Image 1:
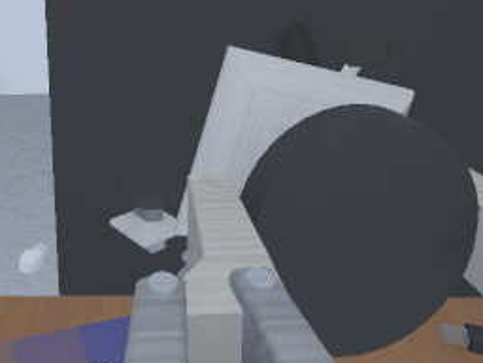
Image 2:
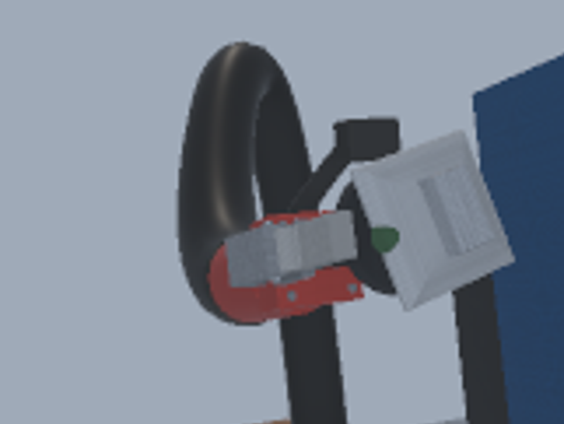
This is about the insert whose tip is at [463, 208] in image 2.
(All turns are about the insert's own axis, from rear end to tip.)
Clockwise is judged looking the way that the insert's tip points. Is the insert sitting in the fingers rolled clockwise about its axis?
Yes
